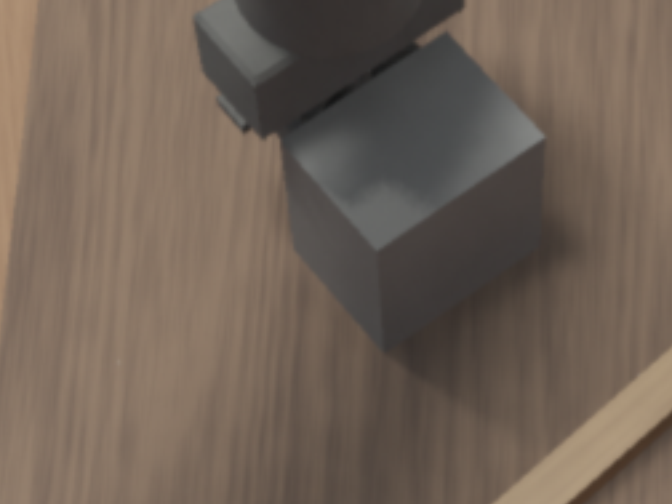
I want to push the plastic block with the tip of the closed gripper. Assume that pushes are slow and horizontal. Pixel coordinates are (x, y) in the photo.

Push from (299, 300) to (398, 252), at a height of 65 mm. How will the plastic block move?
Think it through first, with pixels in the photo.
In the photo, it goes mostly right.
The center of mass is at (414, 195). Projected to the push's height, it's at (413, 159).
The push's line passes below the center of mass.
Pushing right, below the center of mass, turns it counterclockwise.
Answer: It slides, and turns counterclockwise by about 15° (seen from above).
